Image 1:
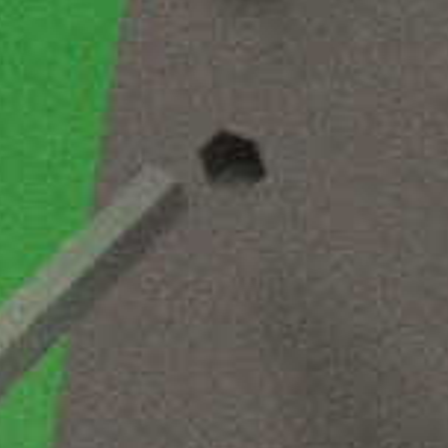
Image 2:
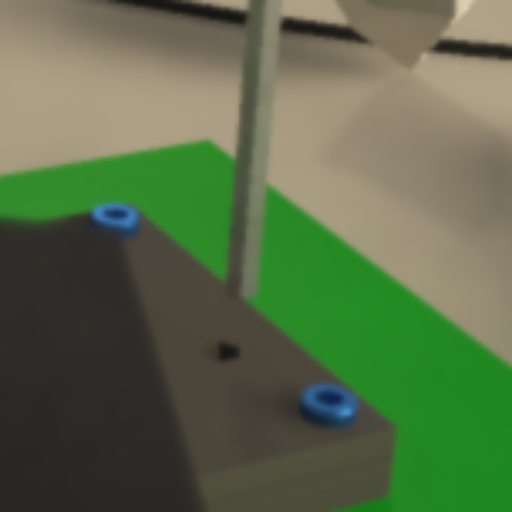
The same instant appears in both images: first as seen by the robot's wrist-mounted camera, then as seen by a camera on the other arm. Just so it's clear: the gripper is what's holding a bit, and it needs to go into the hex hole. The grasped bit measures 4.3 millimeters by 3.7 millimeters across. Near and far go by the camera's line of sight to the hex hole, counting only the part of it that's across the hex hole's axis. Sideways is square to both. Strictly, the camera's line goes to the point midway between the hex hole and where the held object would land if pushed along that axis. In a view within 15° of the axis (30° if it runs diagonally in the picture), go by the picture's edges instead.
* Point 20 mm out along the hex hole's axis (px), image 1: x=114, y=284
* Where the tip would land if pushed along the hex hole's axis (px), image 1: x=201, y=154
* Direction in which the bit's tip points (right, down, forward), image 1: [0.51, -0.30, 0.81]
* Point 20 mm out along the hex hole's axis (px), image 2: x=232, y=197
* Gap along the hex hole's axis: 7.4 mm
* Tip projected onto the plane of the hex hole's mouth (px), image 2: x=236, y=347
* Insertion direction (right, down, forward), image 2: [-0.05, 0.94, 0.34]
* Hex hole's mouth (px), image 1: x=232, y=163
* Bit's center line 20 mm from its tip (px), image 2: x=253, y=135
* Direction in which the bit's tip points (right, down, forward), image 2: [-0.05, 0.94, 0.34]
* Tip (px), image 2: x=240, y=291
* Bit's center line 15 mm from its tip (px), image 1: x=64, y=289
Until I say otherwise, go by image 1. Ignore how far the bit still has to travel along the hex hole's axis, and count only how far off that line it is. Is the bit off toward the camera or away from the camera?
away from the camera
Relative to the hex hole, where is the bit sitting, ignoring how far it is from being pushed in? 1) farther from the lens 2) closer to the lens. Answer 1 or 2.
1
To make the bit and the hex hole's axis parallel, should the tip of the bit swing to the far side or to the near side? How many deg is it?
0°
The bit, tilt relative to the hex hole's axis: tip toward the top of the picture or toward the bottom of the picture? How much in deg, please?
0°
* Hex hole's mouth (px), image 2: x=220, y=351
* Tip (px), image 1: x=160, y=195
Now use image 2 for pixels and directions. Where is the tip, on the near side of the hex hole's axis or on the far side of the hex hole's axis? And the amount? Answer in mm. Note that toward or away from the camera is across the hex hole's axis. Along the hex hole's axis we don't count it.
1.3 mm to the far side
